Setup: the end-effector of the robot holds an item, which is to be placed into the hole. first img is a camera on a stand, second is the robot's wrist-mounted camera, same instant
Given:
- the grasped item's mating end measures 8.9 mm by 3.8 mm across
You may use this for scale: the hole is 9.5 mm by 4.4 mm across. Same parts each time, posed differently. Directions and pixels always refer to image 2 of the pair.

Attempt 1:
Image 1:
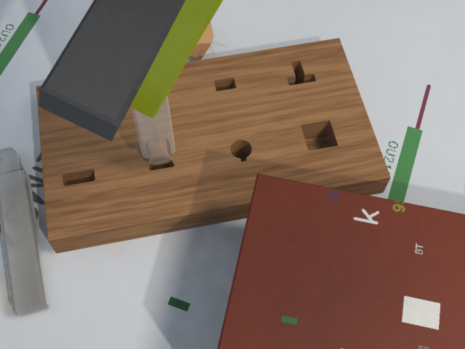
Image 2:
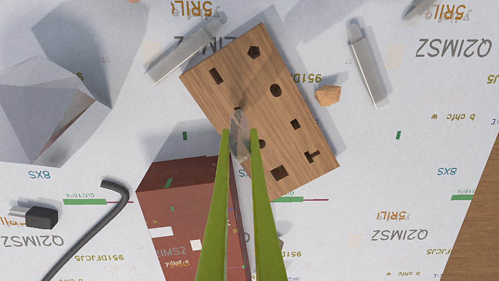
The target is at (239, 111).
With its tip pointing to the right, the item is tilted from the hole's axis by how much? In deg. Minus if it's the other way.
0

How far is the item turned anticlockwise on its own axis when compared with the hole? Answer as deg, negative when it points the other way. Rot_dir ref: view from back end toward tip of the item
0

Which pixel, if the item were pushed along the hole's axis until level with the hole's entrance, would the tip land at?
(239, 112)

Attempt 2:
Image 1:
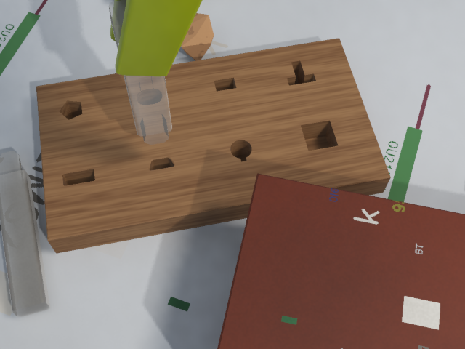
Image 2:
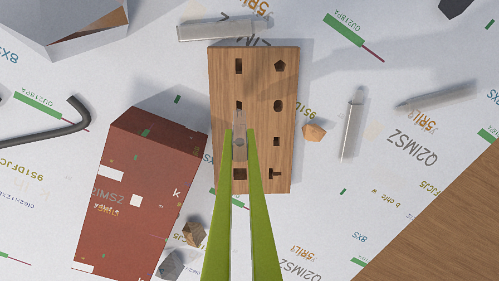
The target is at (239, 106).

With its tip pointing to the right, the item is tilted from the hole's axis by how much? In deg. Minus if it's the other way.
0

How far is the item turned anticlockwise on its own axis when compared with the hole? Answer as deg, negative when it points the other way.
0

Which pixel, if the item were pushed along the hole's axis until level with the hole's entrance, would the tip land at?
(239, 106)

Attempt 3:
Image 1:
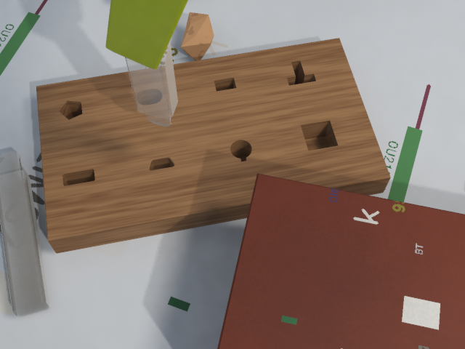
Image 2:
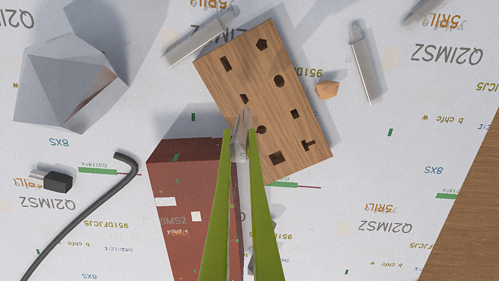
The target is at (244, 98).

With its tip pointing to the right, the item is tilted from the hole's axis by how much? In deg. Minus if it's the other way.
3

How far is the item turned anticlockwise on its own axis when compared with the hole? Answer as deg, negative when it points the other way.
-28

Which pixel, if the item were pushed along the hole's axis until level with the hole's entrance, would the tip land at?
(247, 100)

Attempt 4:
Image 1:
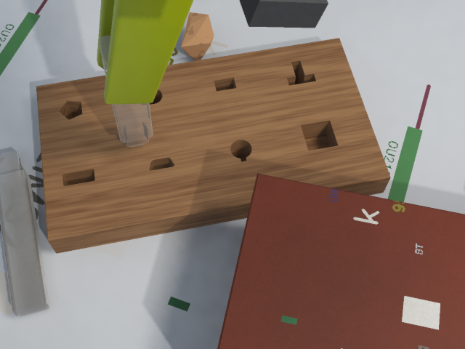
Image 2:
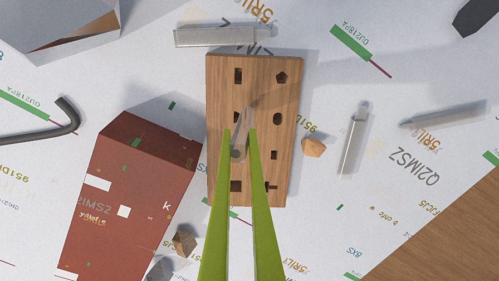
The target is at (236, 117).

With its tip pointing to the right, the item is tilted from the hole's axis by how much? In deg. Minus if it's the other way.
7

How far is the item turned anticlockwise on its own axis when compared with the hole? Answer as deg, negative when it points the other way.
3

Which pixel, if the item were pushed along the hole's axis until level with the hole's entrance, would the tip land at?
(249, 108)

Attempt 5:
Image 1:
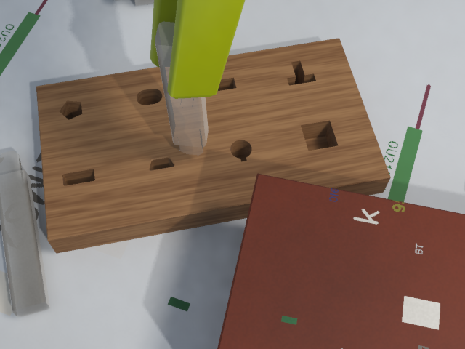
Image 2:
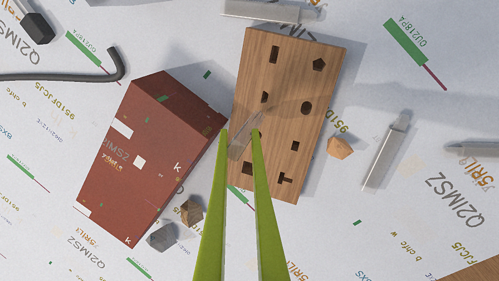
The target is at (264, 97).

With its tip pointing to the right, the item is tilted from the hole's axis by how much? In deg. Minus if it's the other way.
0

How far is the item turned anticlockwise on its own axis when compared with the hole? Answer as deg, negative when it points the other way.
-18

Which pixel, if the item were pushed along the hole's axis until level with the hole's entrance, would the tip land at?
(260, 113)
